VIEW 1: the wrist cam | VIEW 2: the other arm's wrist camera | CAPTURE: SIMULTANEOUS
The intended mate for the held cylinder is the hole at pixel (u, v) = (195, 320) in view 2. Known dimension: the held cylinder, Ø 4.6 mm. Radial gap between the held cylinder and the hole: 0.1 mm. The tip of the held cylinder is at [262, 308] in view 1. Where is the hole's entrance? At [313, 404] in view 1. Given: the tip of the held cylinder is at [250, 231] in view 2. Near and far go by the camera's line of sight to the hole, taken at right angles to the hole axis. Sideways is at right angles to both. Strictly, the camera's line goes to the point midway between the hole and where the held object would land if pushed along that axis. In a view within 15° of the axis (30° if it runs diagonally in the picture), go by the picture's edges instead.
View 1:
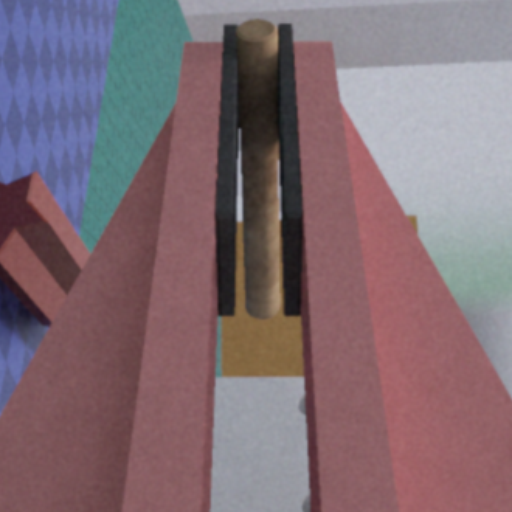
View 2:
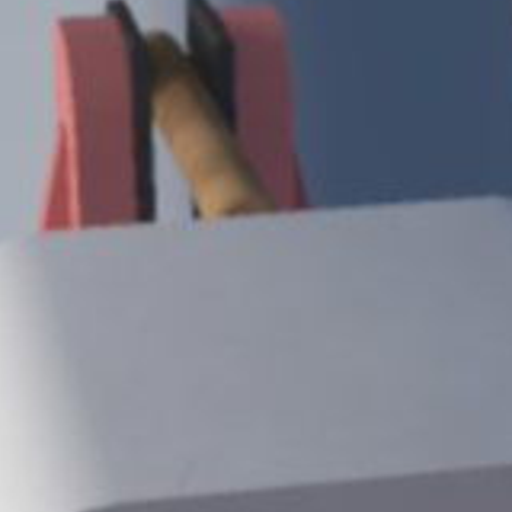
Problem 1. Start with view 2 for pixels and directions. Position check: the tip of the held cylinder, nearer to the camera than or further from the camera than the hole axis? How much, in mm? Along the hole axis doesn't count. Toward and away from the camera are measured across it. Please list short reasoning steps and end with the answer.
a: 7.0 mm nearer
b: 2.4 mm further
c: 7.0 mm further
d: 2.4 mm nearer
View 2: tip at [250, 231], hole at [195, 320]
View 1: tip at [262, 308], hole at [313, 404]
Let g be the gap along the axis, d the offset away from view 2's camera, and s the offset to the right in view 2
s ≈ 5.2 mm
In view 2 it looks 3.9 mm out along the axis: 0.41 g - 0.91 d + 0.05 s = 3.9
In view 1 it looks 12.1 mm out along the axis: 0.65 g - 0.72 d + 0.24 s = 12.1
Solving: g = 24.5 mm, d = 7.0 mm
Answer: c
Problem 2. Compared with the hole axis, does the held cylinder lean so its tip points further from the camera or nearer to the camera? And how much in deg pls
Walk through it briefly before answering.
Tip at [250, 231]
30 mm back along its center line: [181, 105]
If it were straight, that would be at [177, 92]
The difference has a component of 14.3 px further from the camera
At about 12.82 px/mm, that's 14.3 / 12.82 = 1.1 mm
Its tail end leans asin(1.1 / 30) = 2° that way, so its tip points nearer to the camera
Answer: nearer, 2°
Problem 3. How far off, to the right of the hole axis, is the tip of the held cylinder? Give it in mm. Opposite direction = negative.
5.2
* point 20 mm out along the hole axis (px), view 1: [316, 307]
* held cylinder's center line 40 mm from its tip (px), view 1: [257, 62]
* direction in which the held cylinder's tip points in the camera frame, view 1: [0.03, 0.82, 0.58]
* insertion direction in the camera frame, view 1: [0.02, 0.84, 0.55]
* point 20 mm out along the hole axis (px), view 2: [141, 196]
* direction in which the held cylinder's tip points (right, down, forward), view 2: [0.20, 0.49, -0.85]
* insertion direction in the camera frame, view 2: [0.21, 0.52, -0.83]
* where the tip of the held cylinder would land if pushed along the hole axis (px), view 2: [329, 382]
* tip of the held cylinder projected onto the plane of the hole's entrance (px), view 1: [263, 428]
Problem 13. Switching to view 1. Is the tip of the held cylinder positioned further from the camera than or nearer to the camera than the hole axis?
nearer
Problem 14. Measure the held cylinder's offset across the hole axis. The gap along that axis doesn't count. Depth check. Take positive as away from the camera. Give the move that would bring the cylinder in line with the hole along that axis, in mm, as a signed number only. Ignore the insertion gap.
+4.7
